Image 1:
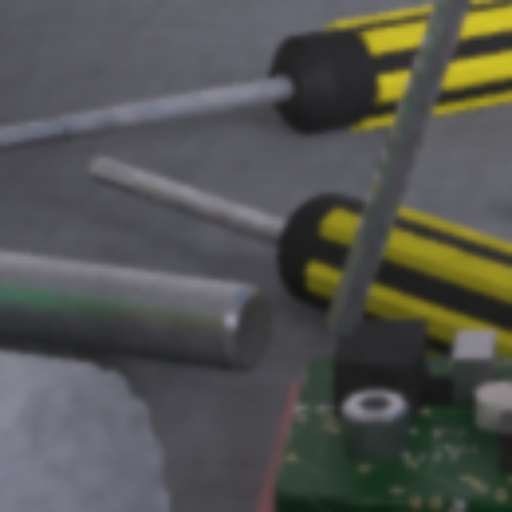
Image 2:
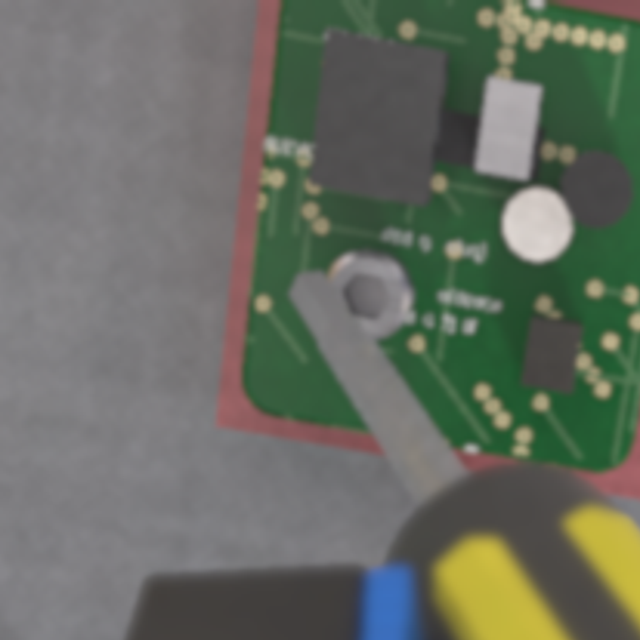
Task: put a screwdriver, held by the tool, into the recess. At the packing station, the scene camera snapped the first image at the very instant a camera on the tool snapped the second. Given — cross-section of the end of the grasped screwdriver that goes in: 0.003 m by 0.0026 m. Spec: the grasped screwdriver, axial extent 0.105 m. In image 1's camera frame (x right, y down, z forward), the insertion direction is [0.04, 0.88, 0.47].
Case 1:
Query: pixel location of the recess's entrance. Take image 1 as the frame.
[374, 403]

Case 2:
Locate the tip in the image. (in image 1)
[340, 327]

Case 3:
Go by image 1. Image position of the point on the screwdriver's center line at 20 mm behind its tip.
[402, 149]

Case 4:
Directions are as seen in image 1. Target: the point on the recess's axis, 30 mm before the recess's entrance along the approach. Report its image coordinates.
[367, 96]

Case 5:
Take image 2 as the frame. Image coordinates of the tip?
[311, 291]

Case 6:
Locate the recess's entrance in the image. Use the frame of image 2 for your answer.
[366, 296]

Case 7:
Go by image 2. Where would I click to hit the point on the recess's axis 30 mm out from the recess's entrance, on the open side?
[317, 337]

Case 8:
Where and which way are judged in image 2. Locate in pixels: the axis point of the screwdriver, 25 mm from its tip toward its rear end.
[395, 418]

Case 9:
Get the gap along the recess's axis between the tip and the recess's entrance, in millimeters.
7

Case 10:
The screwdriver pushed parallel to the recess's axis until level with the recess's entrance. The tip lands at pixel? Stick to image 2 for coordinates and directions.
[323, 283]

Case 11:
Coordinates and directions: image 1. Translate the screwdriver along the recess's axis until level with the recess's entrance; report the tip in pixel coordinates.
[342, 401]

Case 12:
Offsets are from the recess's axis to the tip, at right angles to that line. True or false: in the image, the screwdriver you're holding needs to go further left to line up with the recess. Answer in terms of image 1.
False

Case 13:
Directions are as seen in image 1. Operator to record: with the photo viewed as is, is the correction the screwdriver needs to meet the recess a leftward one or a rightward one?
Rightward

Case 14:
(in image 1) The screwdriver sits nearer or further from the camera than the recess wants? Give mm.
Further, 1 mm.

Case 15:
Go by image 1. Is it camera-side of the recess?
No.

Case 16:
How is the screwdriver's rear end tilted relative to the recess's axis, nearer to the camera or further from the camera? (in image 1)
nearer

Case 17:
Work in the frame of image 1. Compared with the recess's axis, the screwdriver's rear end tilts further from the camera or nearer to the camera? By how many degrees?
12 deg nearer

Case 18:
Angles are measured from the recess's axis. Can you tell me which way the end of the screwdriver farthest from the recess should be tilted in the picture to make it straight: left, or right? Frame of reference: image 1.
Left

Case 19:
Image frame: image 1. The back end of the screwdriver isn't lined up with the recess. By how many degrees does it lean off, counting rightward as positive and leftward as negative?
+17°

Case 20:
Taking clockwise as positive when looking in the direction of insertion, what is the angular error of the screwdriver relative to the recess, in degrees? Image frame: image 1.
-13°

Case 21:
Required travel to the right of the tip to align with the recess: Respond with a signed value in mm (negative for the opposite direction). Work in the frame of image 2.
3

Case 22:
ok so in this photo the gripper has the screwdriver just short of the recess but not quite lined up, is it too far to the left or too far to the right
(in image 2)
too far to the left
